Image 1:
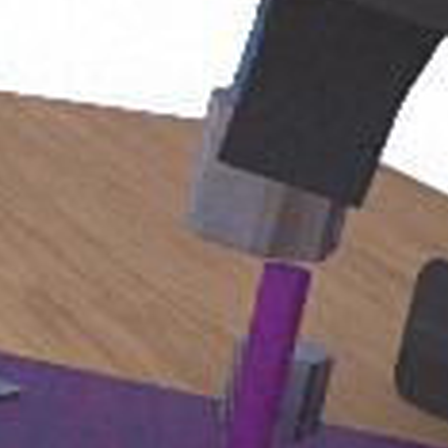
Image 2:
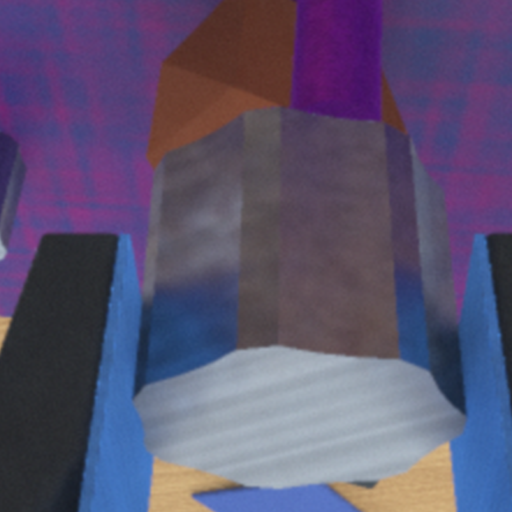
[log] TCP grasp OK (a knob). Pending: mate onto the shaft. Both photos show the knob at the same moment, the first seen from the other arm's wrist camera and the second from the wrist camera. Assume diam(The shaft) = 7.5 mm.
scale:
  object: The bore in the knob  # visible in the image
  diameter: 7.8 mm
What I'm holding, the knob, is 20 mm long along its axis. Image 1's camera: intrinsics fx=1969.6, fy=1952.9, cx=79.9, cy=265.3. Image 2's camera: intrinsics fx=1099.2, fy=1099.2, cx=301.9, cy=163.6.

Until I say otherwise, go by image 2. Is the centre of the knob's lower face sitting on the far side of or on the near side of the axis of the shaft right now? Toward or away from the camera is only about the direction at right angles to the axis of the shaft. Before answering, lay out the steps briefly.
Image 2: leading end at [297, 198], shaft at [334, 129]
Image 1: leading end at [258, 236], shaft at [287, 268]
Let g be the gap along the axis, d the offset away from image 2's camera, and s the offset to the right in image 2
s ≈ -2.8 mm
In image 2 it looks 5.8 mm out along the axis: 0.78 g + 0.62 d + 0.01 s = 5.8
In image 1 it looks -5.4 mm across the axis (right is positive): -1.0 d + 0.06 s = -5.4
Solving: g = 3.3 mm, d = 5.2 mm
Answer: Far side
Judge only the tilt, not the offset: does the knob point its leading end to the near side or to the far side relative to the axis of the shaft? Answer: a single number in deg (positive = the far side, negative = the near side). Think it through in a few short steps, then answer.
Leading end at [297, 198]
20 mm back along its center line: [297, 424]
If it were straight, that would be at [283, 426]
The difference has a component of 1.9 px to the near side
At about 5.6 px/mm, that's 1.9 / 5.6 = 0.3 mm
Its rear end leans asin(0.3 / 20) = 1° that way, so its leading end points to the far side
Answer: 1
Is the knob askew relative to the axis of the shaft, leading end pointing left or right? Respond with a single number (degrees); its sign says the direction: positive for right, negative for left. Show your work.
Leading end at [297, 198]
20 mm back along its center line: [297, 424]
If it were straight, that would be at [283, 426]
The difference has a component of 14.4 px right
At about 13.9 px/mm, that's 14.4 / 13.9 = 1.0 mm
Its rear end leans asin(1.0 / 20) = 3° that way, so its leading end points left
Answer: -3
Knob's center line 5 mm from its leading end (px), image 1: [266, 205]
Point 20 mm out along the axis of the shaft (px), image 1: [317, 139]
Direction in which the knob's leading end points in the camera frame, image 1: [-0.20, 0.94, 0.28]
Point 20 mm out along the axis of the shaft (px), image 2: [326, 353]
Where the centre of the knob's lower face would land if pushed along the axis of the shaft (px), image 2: [298, 166]
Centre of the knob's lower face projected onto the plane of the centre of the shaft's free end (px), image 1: [253, 257]
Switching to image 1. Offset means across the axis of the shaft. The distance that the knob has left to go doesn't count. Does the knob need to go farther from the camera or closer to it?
Closer to the camera, by 2.6 mm.
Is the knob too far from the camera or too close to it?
Too far from the camera, by 2.6 mm.
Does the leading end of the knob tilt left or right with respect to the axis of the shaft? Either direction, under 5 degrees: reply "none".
none
